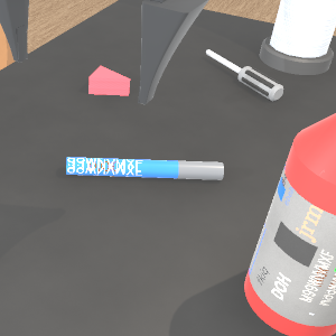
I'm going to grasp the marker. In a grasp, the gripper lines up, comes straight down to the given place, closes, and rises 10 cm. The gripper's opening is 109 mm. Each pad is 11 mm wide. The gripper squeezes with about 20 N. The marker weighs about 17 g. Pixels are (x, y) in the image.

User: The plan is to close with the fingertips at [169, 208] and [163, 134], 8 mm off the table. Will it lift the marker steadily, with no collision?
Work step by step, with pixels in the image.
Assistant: Way in: clear.
The fingers overlap it by 8 mm from their tips.
Width at the pads: 16 mm
Once gripped, the pads press on it about 5° from head-on.
Weight: about 17 g
Center of mass: [144, 168], 19 mm horizontally from the middle of where it's gripped
The pads can hold that.
Answer: Yes
